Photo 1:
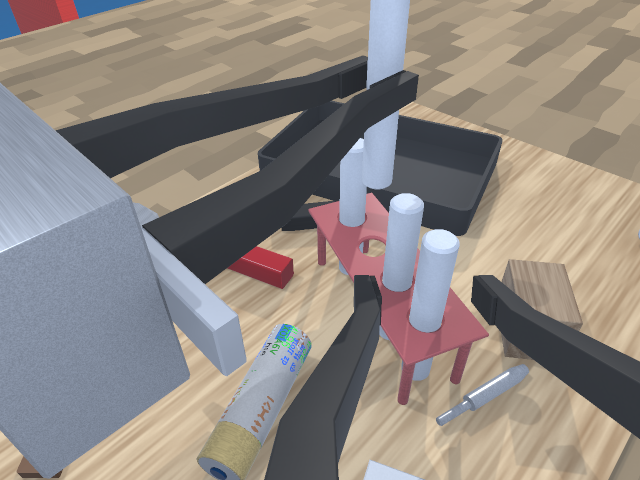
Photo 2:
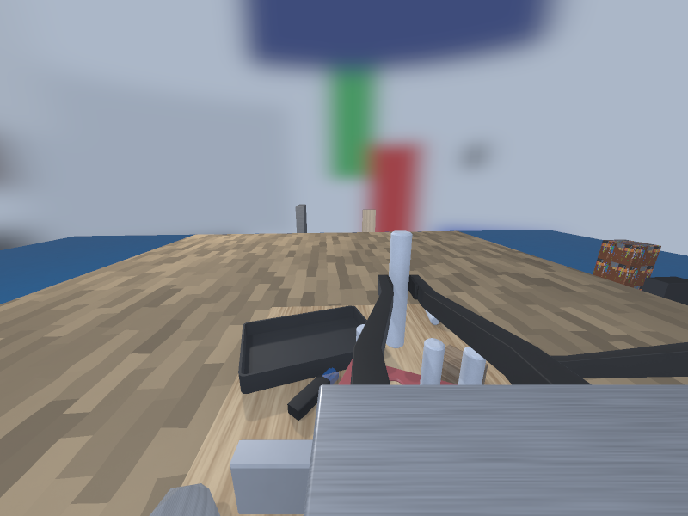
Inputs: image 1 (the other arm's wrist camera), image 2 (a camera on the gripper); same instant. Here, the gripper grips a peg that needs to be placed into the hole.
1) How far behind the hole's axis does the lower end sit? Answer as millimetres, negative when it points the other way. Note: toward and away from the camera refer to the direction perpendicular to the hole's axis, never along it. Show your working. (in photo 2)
Photo 2: lower end at (394, 343), hole at (394, 385)
Photo 1: lower end at (376, 182), hole at (373, 246)
Let g be the gap along the axis, d the offset away from photo 2's camera, and s the offset to the right in photo 2
s ≈ -2.3 mm
In photo 2 it looks 28.1 mm out along the axis: 0.74 g + 0.68 d = 28.1
In photo 1 it looks -0.6 mm across the axis (right is positive): 0.79 d + 0.61 s = -0.6
Solving: g = 37.0 mm, d = 1.0 mm
Final answer: 1.0
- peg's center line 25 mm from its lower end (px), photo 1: (380, 133)
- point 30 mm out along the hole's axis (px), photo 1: (376, 198)
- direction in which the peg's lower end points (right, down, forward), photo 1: [0.02, 0.75, 0.66]
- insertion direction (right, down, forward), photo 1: [0.02, 0.75, 0.66]
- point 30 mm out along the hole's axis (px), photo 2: (397, 353)
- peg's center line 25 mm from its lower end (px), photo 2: (396, 313)
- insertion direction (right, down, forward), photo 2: [0.00, 0.96, 0.27]
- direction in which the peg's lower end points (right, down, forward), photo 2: [0.00, 0.96, 0.27]
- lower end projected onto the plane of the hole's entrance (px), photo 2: (391, 384)
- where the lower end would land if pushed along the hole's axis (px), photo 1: (372, 242)
